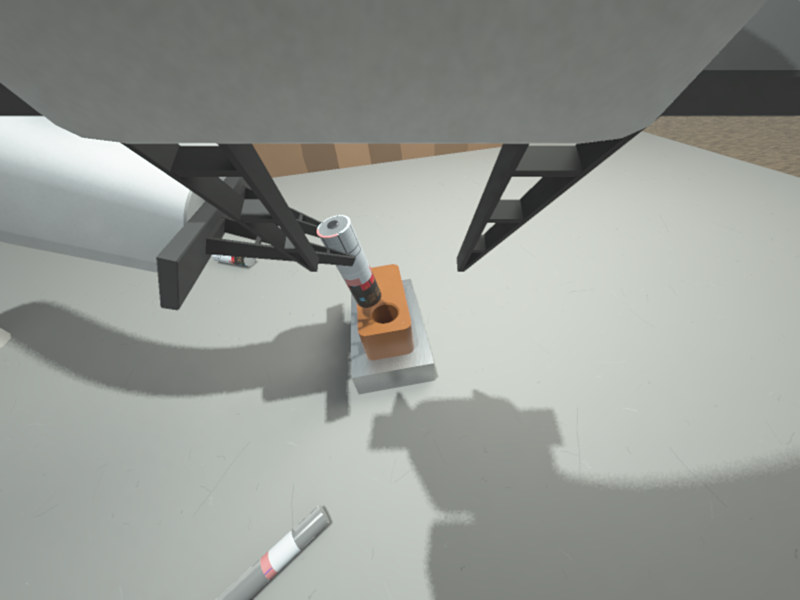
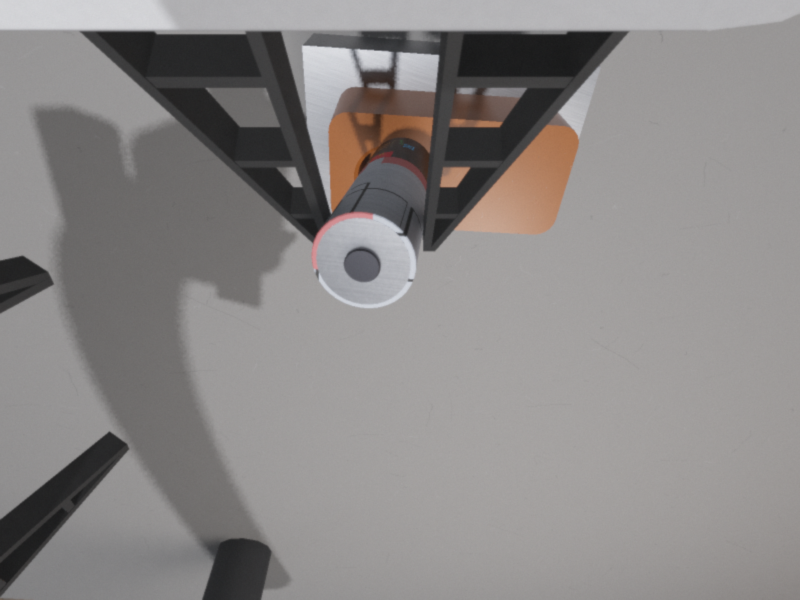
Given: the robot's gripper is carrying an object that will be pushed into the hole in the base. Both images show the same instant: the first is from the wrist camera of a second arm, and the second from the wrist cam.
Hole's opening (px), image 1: (384, 312)
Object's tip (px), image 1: (369, 297)
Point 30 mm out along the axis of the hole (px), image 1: (378, 284)
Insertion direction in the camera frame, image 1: [0.11, 0.72, 0.68]
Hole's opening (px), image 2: (387, 178)
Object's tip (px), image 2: (401, 170)
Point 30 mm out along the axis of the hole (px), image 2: (385, 218)
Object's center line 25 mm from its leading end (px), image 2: (392, 193)
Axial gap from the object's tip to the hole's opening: 1.5 cm
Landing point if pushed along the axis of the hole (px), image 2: (401, 153)
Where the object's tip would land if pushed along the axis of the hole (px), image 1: (372, 310)
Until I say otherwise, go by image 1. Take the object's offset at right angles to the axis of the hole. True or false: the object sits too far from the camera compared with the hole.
True
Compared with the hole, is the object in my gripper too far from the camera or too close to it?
It's too far from the camera.
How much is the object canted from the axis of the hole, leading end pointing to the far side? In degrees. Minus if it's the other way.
6.4
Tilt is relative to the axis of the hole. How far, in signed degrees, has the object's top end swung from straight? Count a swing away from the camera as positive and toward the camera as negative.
-6.4°
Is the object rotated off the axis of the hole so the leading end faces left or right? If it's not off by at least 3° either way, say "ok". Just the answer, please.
Right
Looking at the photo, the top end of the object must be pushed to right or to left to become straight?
right
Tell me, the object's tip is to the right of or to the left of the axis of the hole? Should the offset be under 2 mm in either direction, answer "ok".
Left
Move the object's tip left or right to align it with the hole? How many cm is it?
Right, 1.0 cm
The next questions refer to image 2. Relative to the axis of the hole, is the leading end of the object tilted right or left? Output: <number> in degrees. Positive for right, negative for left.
6.7
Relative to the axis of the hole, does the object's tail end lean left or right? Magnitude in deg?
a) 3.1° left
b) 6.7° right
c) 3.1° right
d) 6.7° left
d
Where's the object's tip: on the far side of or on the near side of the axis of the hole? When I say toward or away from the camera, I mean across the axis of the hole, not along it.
Near side
